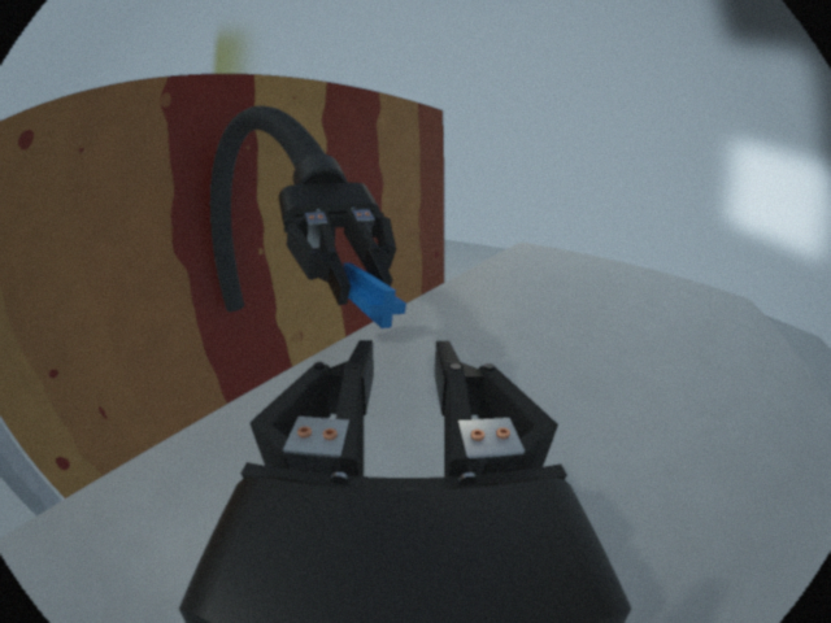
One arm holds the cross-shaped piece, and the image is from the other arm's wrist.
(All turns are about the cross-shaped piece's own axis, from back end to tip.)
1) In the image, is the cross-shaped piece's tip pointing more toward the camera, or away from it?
Toward
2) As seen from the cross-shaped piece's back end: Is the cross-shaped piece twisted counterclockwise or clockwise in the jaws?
Counterclockwise
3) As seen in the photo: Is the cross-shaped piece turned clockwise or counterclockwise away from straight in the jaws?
Clockwise
